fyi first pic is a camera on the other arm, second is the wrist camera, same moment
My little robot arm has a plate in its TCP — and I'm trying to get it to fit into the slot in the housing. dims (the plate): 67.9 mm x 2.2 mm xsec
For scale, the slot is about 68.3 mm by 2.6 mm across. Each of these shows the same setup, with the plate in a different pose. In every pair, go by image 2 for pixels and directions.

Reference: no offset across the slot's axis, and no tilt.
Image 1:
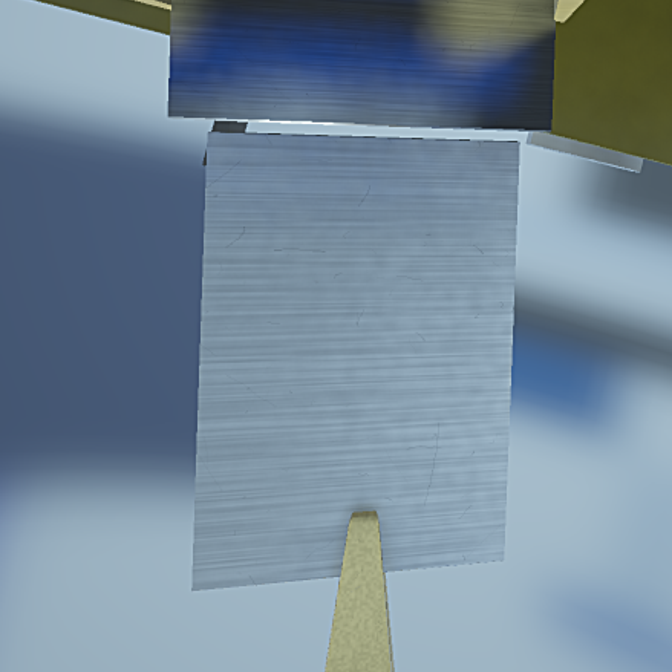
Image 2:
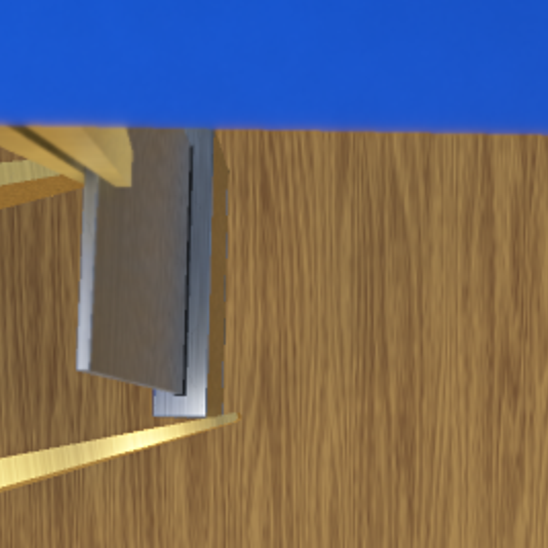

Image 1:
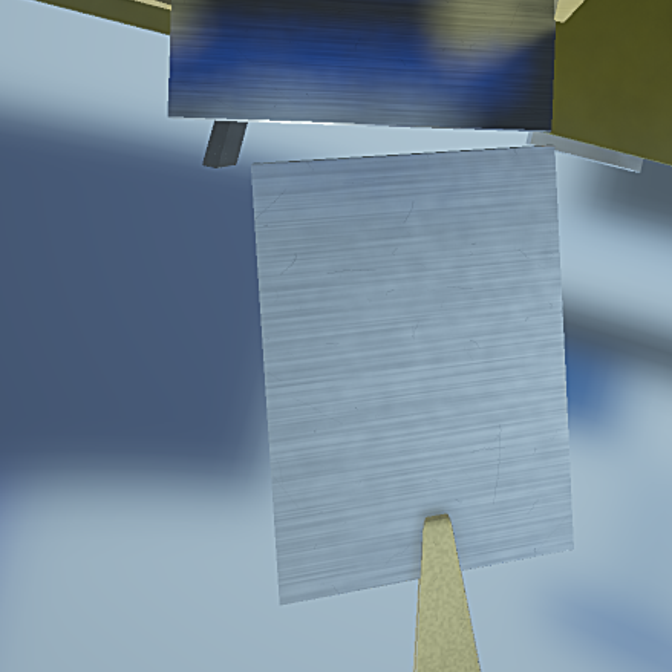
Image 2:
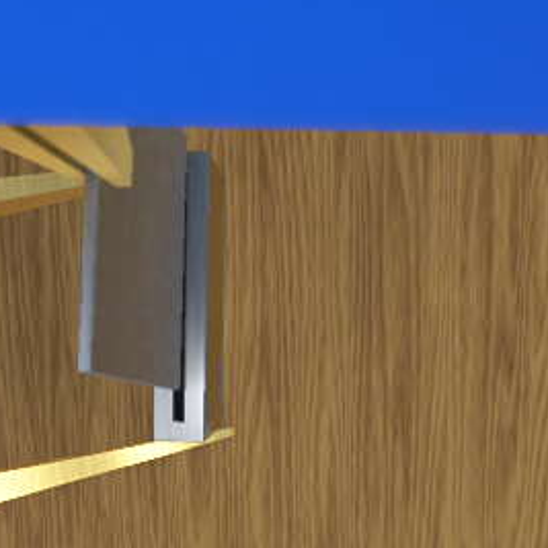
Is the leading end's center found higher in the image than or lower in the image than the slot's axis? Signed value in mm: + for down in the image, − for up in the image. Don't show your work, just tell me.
-8.6

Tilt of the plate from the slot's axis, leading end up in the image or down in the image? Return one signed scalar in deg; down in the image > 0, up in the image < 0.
5

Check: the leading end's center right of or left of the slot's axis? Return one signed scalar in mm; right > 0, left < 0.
0.7

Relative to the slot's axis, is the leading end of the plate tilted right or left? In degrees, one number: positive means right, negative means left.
-1

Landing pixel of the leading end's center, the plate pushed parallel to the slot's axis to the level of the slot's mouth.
[182, 264]

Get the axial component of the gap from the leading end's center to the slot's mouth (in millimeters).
6.1

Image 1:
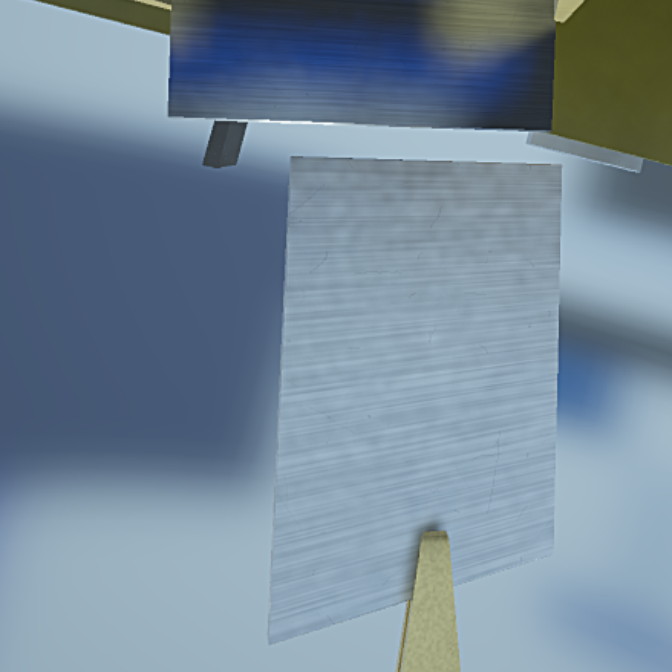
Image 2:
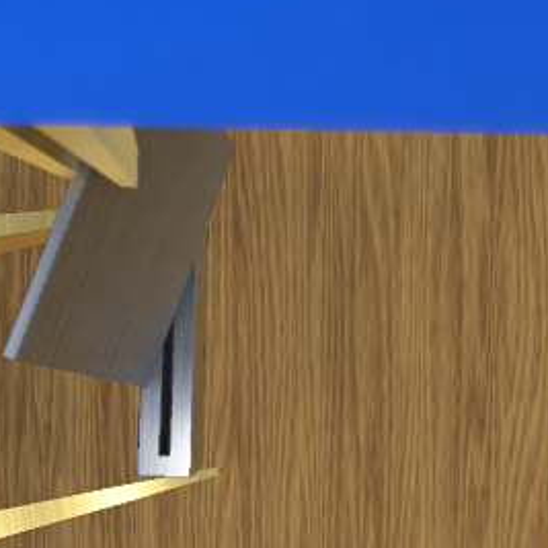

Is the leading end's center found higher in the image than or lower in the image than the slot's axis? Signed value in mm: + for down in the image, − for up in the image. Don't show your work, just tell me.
-15.9

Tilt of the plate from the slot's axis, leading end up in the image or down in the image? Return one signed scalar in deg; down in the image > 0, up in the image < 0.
0

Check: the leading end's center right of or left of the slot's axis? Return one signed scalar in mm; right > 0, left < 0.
5.6

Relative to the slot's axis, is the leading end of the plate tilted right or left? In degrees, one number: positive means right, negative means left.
4

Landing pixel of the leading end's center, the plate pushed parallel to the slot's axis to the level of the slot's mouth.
[190, 271]

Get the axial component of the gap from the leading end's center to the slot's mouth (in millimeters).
7.9

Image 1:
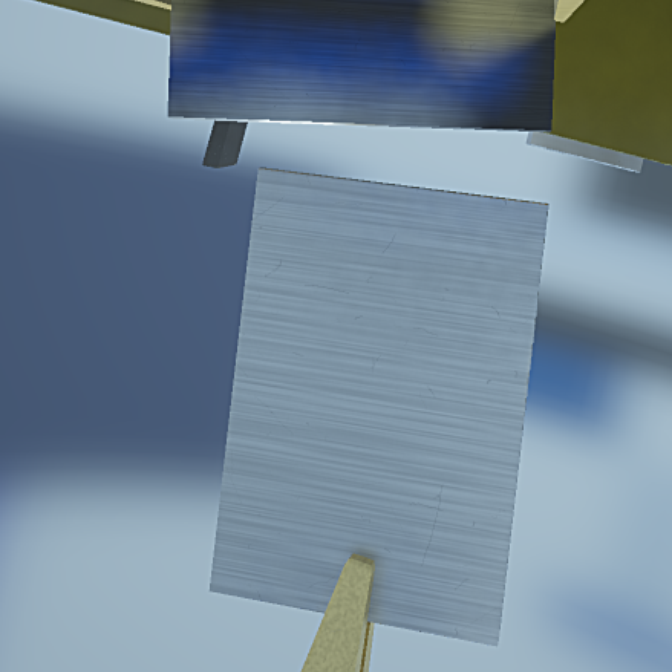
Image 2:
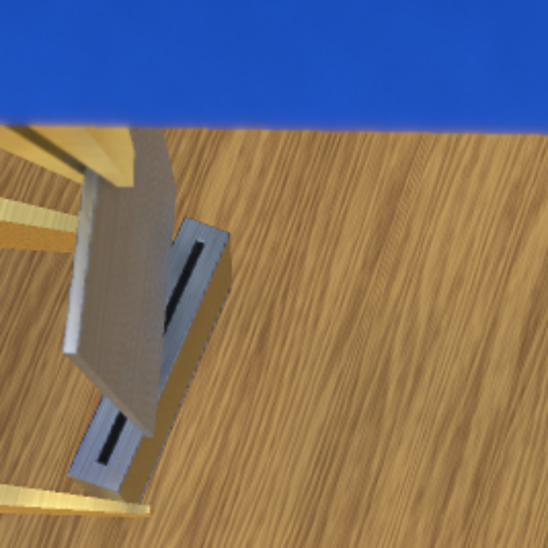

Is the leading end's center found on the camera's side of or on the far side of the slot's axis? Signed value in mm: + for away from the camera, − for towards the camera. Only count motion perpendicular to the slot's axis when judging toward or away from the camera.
5.2

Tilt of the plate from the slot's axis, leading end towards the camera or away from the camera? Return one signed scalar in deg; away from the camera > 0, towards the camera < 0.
4

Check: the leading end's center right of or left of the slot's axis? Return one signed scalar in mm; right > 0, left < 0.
4.8

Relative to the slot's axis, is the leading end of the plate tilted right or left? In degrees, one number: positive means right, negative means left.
2

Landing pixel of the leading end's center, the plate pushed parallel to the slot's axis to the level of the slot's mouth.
[165, 324]

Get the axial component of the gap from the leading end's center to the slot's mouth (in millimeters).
13.4

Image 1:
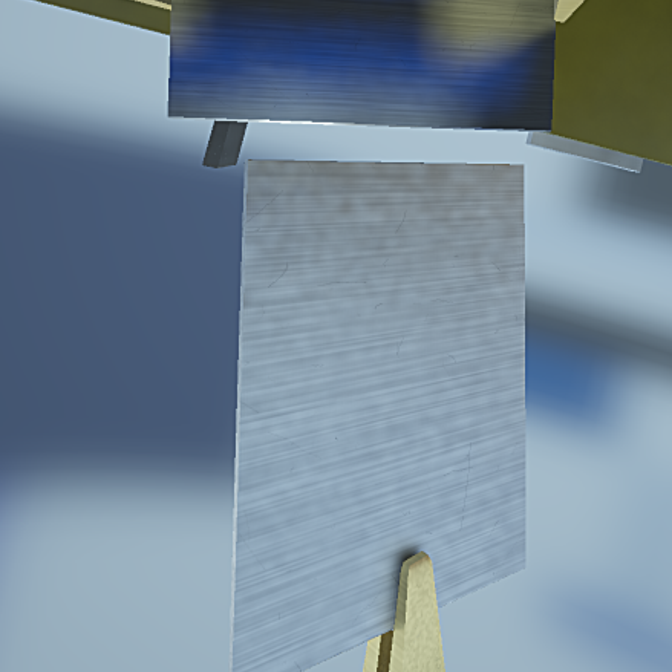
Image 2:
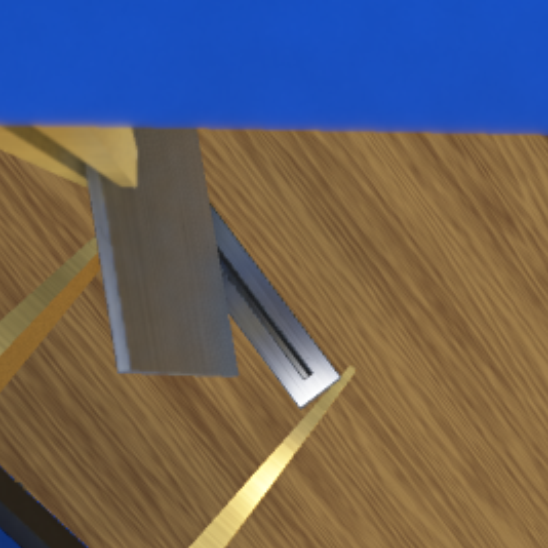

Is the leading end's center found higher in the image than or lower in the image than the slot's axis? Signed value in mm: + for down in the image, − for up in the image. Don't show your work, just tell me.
-5.5

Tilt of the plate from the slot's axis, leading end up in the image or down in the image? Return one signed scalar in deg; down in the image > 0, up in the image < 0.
-2

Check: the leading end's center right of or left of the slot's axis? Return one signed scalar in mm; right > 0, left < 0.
-4.8

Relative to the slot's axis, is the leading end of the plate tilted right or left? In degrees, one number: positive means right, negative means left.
5

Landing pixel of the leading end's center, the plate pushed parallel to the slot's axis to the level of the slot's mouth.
[216, 257]

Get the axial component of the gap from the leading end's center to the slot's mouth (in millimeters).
8.1

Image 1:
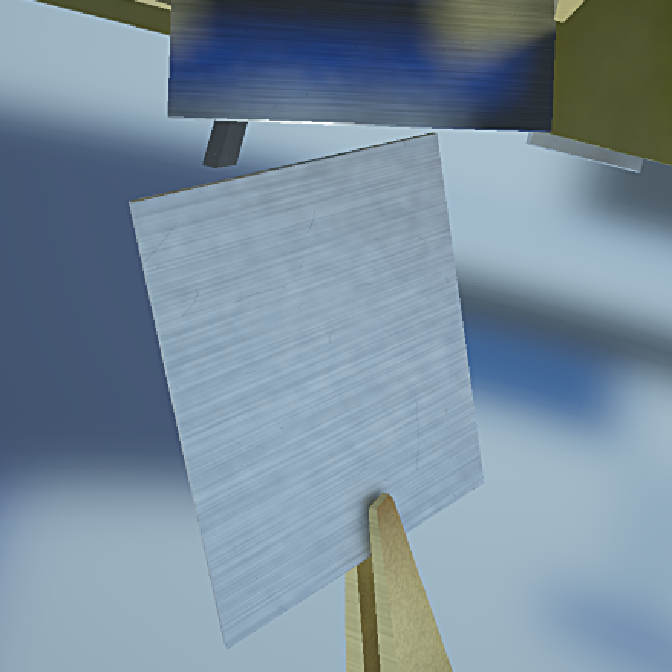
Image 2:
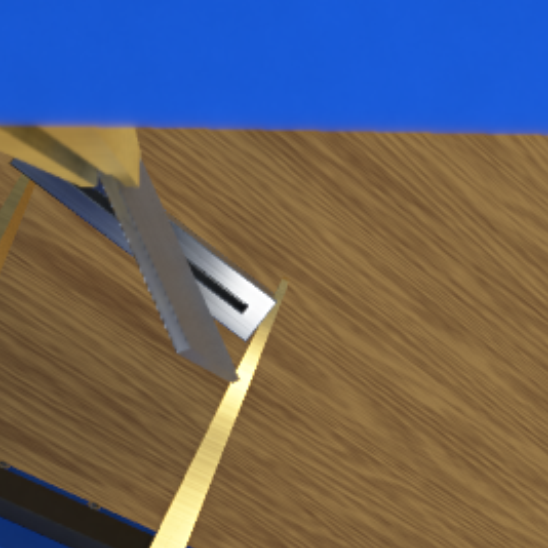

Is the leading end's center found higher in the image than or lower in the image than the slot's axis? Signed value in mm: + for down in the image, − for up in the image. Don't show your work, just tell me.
8.7

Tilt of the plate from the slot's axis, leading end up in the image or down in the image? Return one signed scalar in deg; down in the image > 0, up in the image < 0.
12

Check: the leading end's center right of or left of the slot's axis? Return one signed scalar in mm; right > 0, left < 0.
11.3

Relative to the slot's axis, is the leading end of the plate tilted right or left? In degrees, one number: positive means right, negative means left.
4

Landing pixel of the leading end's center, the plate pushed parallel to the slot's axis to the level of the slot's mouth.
[187, 265]

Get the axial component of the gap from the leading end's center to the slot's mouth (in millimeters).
8.5
